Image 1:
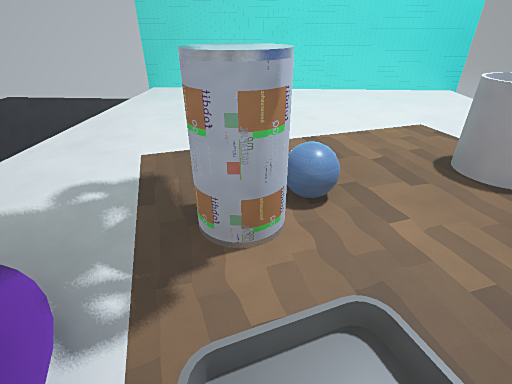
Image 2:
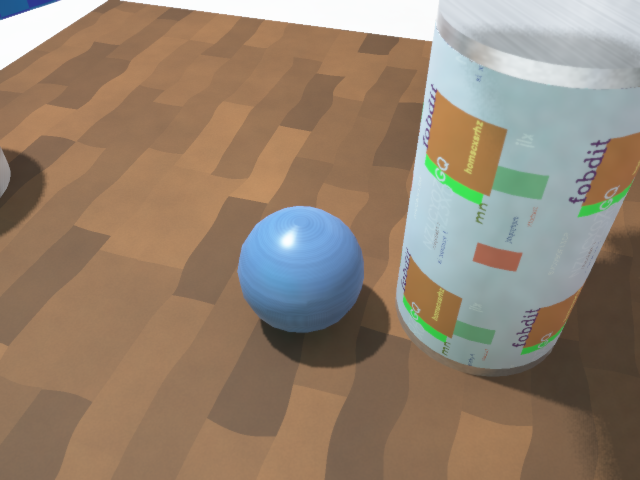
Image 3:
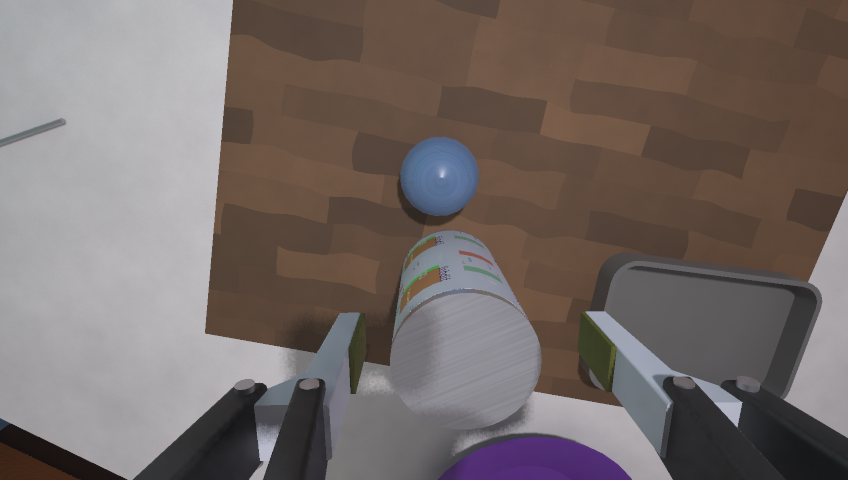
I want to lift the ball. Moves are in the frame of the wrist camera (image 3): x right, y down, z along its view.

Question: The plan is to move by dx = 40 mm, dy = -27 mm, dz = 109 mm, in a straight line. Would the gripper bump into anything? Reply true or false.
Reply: true

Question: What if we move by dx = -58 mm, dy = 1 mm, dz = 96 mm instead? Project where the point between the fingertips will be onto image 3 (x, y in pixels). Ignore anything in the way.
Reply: [351, 297]

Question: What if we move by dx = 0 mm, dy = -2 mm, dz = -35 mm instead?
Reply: [486, 350]

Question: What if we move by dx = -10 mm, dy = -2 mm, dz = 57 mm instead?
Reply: [438, 303]

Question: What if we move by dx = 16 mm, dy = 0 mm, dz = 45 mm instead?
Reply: [496, 310]
